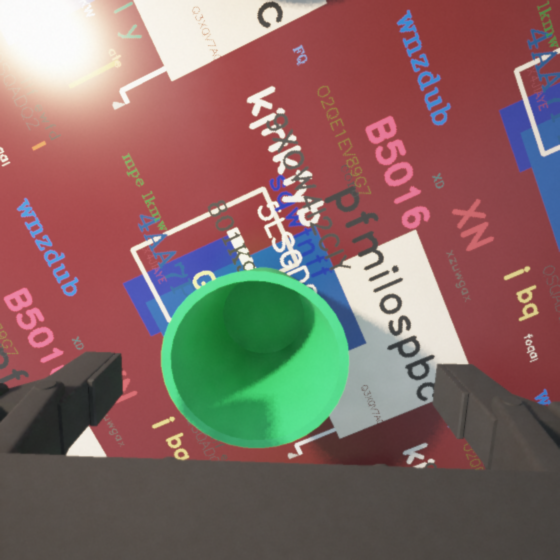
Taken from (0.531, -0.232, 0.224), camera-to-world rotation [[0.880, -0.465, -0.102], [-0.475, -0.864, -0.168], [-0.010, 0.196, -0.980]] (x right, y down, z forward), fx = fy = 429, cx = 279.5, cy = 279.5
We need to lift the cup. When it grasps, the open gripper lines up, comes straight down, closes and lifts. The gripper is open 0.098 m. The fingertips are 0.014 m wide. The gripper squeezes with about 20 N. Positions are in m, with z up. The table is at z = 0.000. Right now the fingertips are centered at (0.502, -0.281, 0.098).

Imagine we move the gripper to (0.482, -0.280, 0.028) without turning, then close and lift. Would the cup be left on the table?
No.
